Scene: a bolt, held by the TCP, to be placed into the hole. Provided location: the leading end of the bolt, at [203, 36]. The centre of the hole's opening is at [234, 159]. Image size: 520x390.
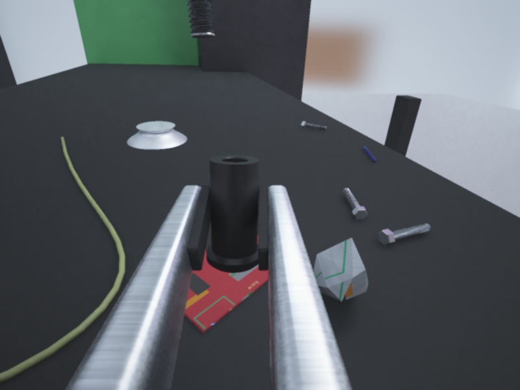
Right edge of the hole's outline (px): [248, 159]
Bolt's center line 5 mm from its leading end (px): [200, 13]
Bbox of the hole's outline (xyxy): [221, 156, 248, 162]
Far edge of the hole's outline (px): [234, 156]
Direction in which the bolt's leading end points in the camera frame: [0.04, 0.92, 0.38]
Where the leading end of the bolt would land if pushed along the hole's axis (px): [206, 154]

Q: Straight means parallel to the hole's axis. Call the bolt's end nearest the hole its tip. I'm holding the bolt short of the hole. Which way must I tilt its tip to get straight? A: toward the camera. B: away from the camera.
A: A

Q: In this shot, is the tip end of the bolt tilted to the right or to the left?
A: It's tilted to the right.

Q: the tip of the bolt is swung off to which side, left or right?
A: right

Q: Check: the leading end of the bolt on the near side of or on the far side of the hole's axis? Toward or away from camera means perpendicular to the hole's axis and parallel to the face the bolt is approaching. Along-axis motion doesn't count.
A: Far side

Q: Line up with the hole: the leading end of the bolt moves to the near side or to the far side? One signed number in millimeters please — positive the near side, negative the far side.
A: 6.5

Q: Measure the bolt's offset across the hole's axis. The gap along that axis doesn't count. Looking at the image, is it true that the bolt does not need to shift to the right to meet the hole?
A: No

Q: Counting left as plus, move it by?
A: -7.5 mm
